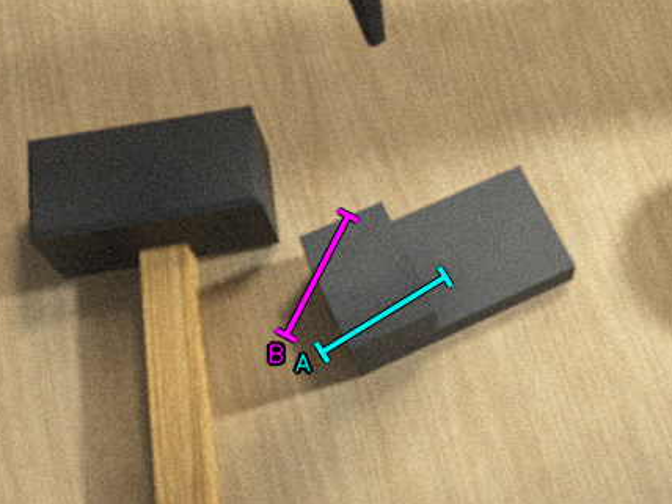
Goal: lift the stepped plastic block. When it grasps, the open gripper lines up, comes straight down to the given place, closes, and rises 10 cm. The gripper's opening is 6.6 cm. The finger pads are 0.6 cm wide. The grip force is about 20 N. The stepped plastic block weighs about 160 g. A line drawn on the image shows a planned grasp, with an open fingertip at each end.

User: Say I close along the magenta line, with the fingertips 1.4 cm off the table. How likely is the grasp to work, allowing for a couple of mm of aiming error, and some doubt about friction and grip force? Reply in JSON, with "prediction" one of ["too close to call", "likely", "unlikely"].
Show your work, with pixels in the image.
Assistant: Open fingertips: [286, 335] and [348, 215]
Way in: clear.
The fingers overlap it by 2.9 cm from their tips.
They meet a corner or a slope.
That's too steep for friction to hold.
Answer: {"prediction": "unlikely"}
